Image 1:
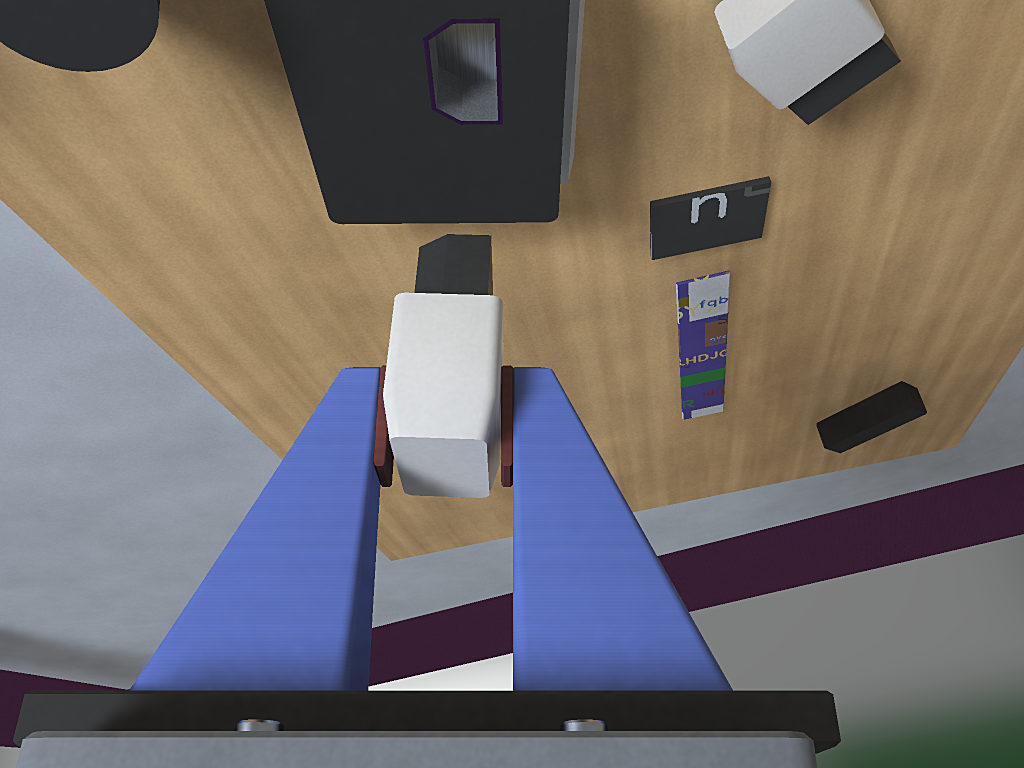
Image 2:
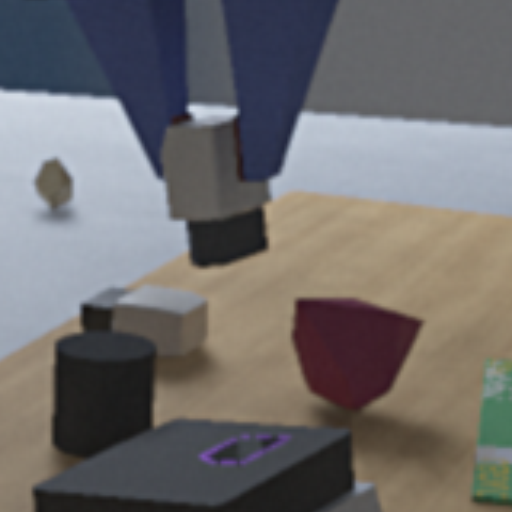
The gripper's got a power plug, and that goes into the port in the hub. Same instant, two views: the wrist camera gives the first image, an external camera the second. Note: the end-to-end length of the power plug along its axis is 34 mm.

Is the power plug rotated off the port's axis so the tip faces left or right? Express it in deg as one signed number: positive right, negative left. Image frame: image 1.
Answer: 2
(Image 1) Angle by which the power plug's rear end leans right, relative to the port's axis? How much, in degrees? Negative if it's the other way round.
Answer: -2
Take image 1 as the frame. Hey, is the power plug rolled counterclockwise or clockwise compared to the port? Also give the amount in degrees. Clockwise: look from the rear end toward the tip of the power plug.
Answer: Clockwise, 1°
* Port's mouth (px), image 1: (464, 75)
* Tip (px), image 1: (458, 276)
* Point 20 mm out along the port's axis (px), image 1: (461, 155)
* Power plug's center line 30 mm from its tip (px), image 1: (444, 444)
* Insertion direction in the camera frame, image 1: [0.00, -0.88, 0.48]
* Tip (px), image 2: (226, 259)
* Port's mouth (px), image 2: (242, 449)
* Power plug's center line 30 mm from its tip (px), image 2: (212, 136)
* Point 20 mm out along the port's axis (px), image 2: (235, 367)
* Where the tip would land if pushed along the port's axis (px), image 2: (242, 449)
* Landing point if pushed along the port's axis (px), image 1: (465, 74)
